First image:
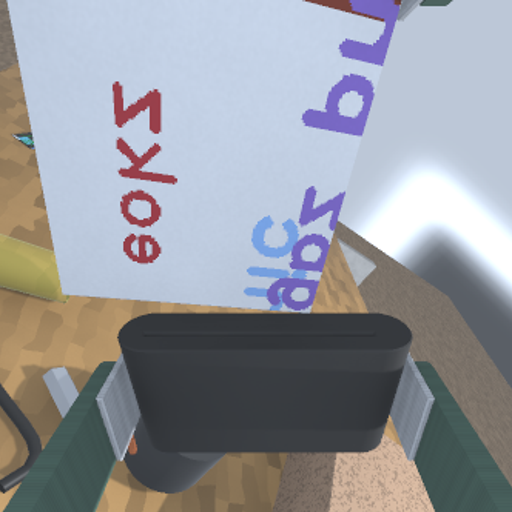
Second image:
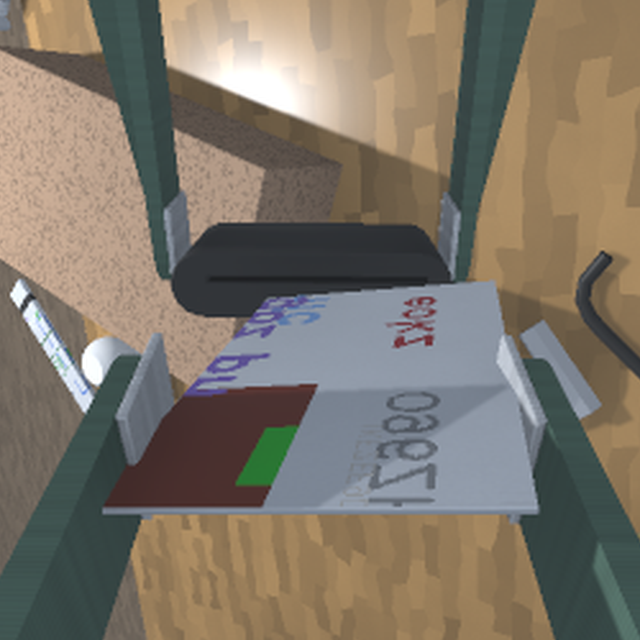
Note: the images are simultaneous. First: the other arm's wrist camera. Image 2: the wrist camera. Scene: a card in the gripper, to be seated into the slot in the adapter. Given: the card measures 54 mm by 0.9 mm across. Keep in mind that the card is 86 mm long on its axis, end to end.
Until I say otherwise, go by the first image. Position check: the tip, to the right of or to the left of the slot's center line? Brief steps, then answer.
Tip at [194, 304], slot at [259, 334]
Gap along the axis ≈ 8.0 mm
Pushed straight in, it lands at [198, 333]
Its miss has a component of 59.9 px left
Scale that way ≈ 4.23 px/mm
Offset = 59.9 / 4.23 = 14.2 mm
Final answer: Left
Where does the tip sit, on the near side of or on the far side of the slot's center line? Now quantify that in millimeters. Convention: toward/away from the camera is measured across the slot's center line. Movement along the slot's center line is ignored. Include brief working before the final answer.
The first image: tip at [194, 304], slot at [259, 334]
The second image: tip at [376, 291], slot at [317, 280]
Let g be the gap along the axis, d the offset away from the first image's camera, and s the offset to the right in the first image
s ≈ -14.1 mm
In the first image it looks 6.9 mm out along the axis: 0.82 g + 0.57 d + 0.05 s = 6.9
In the second image it looks 1.4 mm out along the axis: 0.28 g + 0.94 d + 0.19 s = 1.4
Solving: g = 7.9 mm, d = 2.0 mm
Final answer: 2.0 mm to the far side
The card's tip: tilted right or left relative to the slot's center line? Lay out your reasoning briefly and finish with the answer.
Tip at [194, 304]
30 mm back along its center line: [204, 155]
If it were straight, that would be at [174, 152]
The difference has a component of 30.3 px right
At about 5.84 px/mm, that's 30.3 / 5.84 = 5.2 mm
Its back end leans asin(5.2 / 30) = 10° that way, so its tip points left
Final answer: Left
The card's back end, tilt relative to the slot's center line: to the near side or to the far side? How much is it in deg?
1° to the near side
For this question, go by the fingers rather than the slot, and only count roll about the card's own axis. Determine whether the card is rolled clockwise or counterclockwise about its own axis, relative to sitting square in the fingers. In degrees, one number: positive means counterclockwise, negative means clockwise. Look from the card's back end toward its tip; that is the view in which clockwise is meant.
8
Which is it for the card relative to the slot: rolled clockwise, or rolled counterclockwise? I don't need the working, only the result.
Counterclockwise
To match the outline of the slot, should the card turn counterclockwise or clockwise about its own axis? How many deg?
8° clockwise
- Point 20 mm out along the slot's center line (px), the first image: [258, 252]
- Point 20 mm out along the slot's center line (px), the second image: [315, 306]
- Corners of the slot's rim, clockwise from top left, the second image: [211, 276], [423, 278], [423, 283], [211, 282]
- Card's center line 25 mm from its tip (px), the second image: [362, 328]
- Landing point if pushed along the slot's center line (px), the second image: [374, 281]
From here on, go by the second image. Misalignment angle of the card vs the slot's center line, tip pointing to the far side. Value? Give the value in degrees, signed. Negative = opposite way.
1
